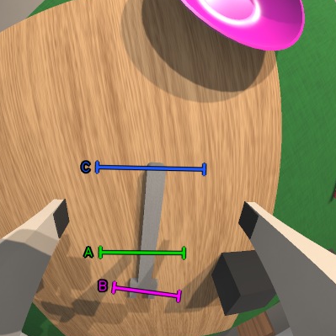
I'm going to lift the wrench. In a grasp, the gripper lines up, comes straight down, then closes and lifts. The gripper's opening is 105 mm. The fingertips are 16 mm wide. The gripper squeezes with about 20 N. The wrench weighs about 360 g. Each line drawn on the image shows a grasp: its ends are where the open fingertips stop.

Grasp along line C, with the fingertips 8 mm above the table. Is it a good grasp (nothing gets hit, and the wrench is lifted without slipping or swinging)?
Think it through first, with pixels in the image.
Open fingertips: (97, 167) and (204, 169)
Way in: clear.
The fingers overlap it by 3 mm from their tips.
Width at the pads: 17 mm
Once gripped, the pads press on it head-on.
Weight: about 360 g
Center of mass: (147, 254), 113 mm horizontally from the middle of where it's gripped
That's more twist than the pads can resist.
Answer: No
